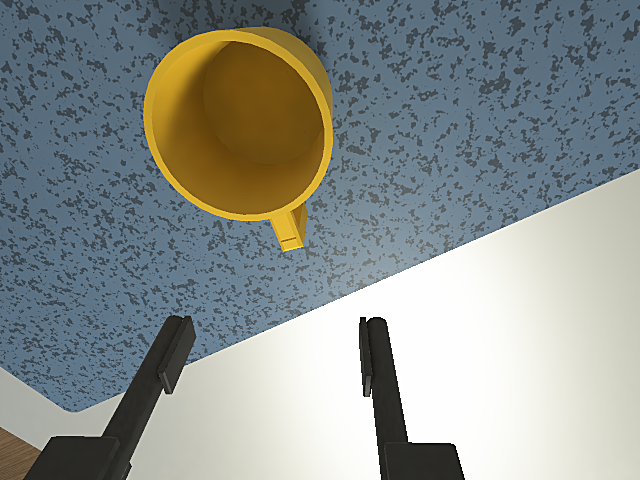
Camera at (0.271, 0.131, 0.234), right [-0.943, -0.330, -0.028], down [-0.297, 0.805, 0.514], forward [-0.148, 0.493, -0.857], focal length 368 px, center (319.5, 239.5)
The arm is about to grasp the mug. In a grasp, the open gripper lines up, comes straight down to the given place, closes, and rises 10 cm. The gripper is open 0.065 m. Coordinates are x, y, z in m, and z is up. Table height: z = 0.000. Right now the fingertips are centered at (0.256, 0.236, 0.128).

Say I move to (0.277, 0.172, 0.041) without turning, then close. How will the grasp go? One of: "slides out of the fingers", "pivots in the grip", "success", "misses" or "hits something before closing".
success

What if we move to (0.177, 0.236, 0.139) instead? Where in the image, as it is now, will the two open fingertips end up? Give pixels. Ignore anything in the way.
(381, 398) and (546, 400)

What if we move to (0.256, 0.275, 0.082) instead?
(209, 315) and (326, 316)

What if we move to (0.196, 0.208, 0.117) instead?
(360, 297) and (522, 298)

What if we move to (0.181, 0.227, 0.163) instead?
(388, 443) and (588, 447)

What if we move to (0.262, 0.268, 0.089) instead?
(196, 312) and (319, 313)

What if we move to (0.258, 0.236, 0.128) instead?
(189, 324) and (354, 326)

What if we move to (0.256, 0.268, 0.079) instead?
(213, 302) and (330, 303)

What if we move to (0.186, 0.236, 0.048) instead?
(350, 262) and (458, 262)
